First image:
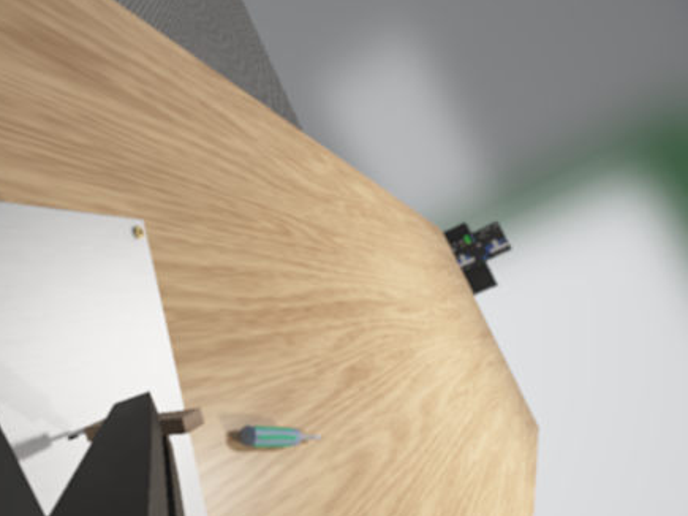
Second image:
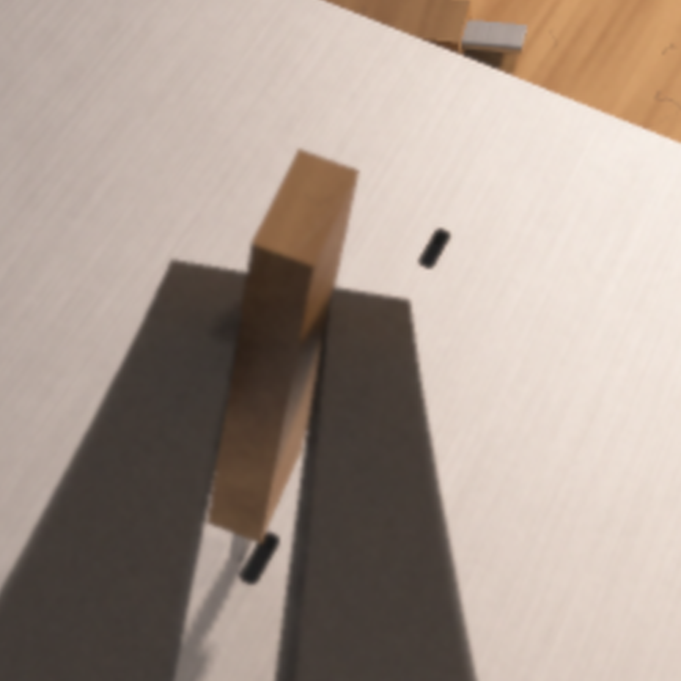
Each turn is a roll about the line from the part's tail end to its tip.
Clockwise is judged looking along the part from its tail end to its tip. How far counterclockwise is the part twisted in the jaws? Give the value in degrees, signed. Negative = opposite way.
-13

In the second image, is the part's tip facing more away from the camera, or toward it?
Away

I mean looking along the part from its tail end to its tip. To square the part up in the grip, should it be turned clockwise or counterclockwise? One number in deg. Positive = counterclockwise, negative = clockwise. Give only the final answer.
13
